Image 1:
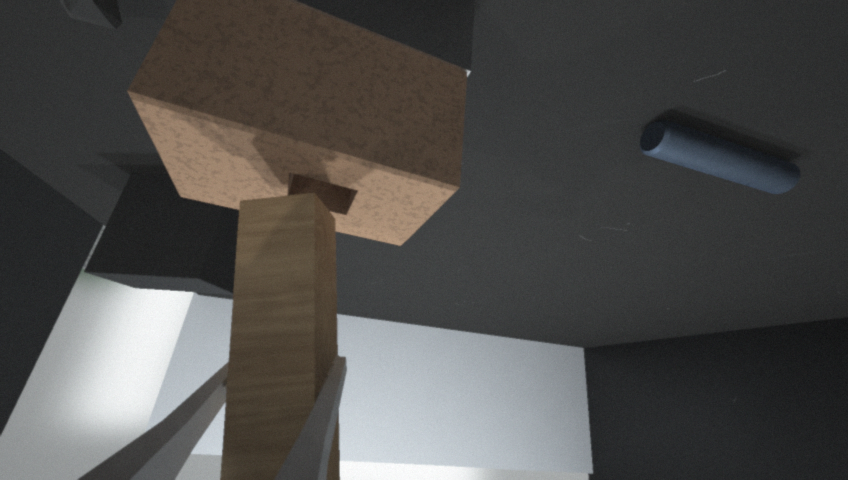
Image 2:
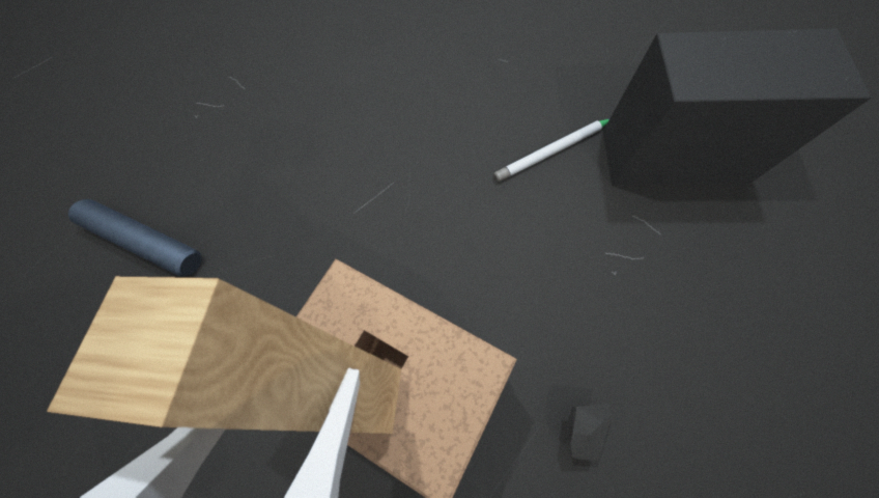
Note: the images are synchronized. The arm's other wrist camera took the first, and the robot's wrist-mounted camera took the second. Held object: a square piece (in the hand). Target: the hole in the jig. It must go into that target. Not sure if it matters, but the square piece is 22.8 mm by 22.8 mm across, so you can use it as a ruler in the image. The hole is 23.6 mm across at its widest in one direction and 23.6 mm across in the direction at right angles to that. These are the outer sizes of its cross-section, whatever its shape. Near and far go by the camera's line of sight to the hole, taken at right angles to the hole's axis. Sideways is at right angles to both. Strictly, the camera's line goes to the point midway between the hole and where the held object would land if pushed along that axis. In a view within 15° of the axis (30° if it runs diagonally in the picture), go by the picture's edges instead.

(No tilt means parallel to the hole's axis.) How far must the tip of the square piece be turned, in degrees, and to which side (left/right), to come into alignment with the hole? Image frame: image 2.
10 degrees, left
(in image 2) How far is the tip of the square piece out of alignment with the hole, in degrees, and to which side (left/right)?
10 degrees, right
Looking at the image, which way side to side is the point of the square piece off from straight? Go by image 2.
Right
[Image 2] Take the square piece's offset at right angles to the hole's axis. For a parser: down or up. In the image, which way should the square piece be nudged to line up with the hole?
up
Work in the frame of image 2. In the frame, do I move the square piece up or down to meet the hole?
up
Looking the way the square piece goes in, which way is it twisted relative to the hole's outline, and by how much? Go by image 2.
Counterclockwise, 24°
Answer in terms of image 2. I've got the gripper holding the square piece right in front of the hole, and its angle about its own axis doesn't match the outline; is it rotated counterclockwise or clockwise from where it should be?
It's rotated 24° counterclockwise from where it should be.
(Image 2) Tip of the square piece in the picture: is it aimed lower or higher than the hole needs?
lower
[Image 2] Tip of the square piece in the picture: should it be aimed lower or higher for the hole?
higher
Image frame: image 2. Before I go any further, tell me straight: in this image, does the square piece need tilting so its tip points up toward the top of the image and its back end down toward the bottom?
Yes
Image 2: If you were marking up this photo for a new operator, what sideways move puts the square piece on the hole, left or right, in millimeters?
Left, 2.7 mm
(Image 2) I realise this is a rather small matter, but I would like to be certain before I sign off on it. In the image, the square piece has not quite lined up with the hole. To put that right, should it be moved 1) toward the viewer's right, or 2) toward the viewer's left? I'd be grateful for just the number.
2
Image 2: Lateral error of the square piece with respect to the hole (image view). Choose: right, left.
Right
